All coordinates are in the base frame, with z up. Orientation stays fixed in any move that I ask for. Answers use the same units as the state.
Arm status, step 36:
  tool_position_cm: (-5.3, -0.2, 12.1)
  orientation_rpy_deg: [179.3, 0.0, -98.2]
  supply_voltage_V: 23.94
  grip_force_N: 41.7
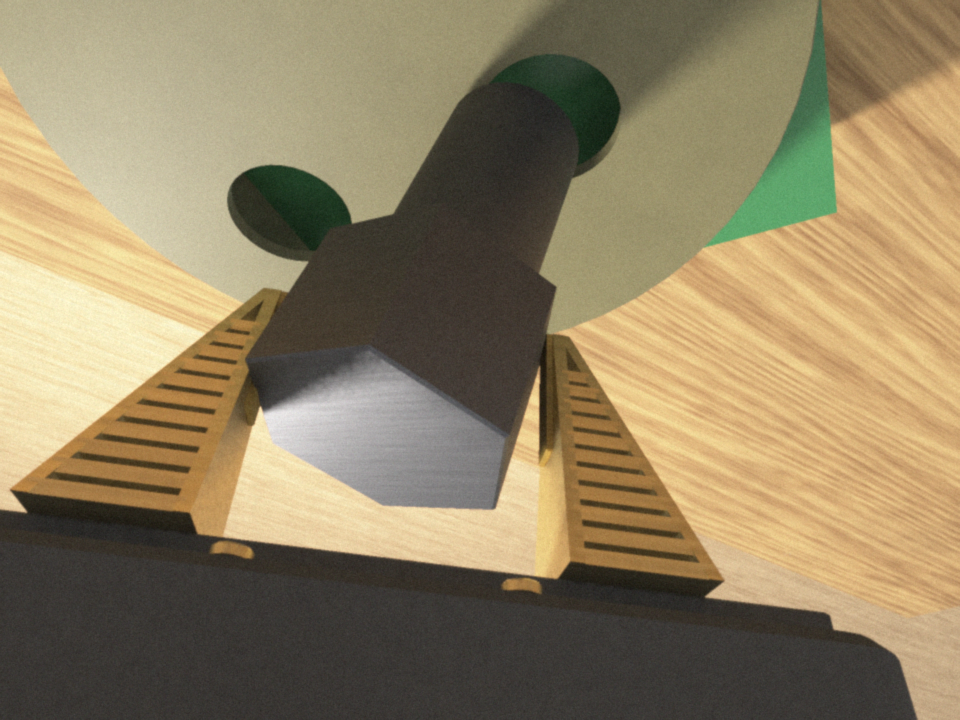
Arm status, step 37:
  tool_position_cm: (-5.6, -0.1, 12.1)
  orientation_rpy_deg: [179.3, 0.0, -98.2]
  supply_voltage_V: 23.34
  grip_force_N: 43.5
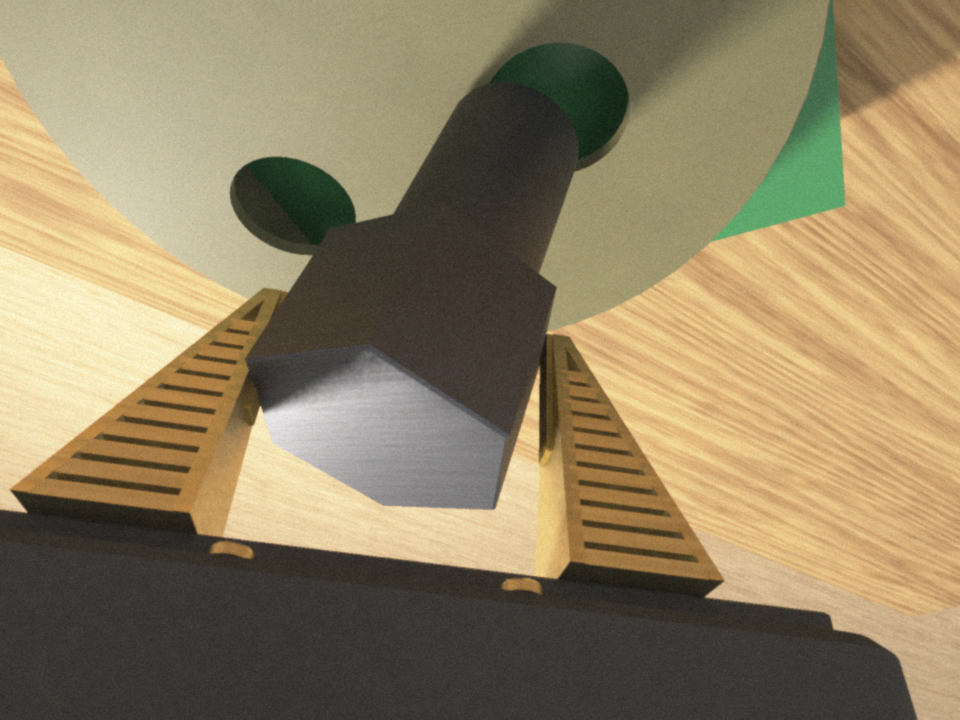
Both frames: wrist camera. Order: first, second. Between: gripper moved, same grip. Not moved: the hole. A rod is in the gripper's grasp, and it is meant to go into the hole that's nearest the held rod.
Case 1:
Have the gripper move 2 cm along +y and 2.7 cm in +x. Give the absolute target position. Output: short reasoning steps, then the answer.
Now at (-5.6, -0.1, 12.1)
Move by (2.7, 2.0, 0.0)
x: -5.6 + 2.7 = -2.9
y: -0.1 + 2.0 = 1.9
z: 12.1 + 0.0 = 12.1
Answer: (-2.9, 1.9, 12.1)
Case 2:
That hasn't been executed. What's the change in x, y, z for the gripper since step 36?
(-0.3, 0.1, 0.0)
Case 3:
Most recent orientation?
[179.3, 0.0, -98.2]
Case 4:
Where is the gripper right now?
(-5.6, -0.1, 12.1)
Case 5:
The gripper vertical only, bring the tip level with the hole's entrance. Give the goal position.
(-5.6, -0.1, 11.6)
